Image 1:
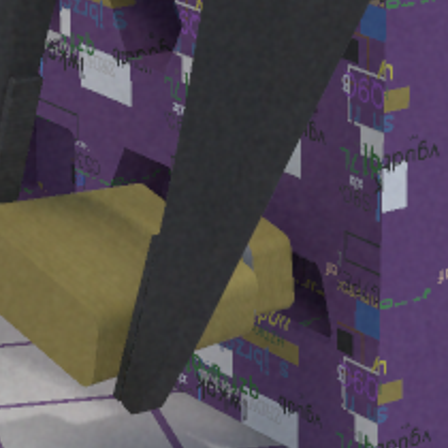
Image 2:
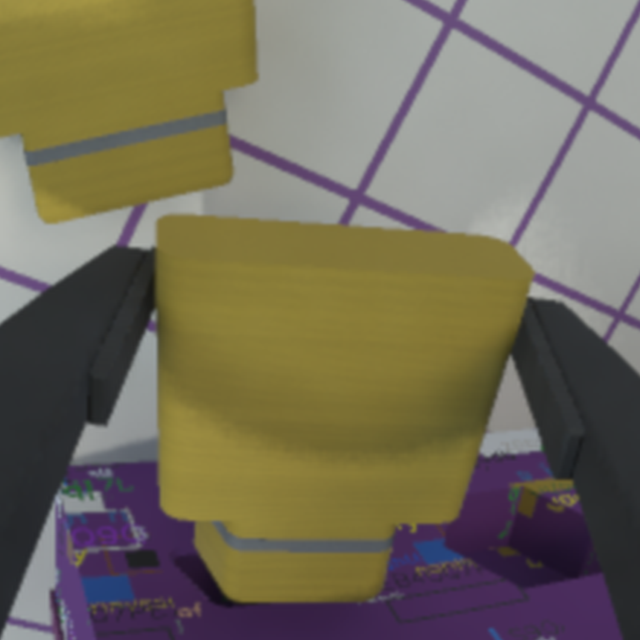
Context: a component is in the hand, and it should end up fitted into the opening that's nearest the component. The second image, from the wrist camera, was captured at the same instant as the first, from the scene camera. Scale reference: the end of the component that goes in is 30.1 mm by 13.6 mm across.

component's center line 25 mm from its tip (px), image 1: (146,268)
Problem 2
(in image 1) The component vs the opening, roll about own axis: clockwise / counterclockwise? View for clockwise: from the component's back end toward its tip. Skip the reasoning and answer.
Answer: clockwise
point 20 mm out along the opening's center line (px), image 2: (289,465)
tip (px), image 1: (253,243)
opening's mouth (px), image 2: (275,568)
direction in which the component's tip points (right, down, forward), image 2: [-0.13, 0.94, 0.33]
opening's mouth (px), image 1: (281,284)
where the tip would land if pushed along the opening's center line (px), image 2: (291,610)
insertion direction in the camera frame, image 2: [-0.13, 0.94, 0.33]
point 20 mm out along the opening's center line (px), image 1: (197,305)
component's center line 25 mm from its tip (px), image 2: (319,430)
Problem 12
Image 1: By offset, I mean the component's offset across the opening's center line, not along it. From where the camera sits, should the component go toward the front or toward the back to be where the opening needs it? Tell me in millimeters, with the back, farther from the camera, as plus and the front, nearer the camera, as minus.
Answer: +4.8 mm
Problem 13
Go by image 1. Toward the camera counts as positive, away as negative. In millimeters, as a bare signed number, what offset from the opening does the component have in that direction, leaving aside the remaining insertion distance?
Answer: 4.8
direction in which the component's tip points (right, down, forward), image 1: [0.79, -0.23, 0.57]
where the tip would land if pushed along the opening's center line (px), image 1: (284,235)
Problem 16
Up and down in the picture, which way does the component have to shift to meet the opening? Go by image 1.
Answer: Down
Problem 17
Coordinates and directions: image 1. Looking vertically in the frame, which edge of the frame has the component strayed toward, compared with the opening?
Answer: The top edge
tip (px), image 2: (297,573)
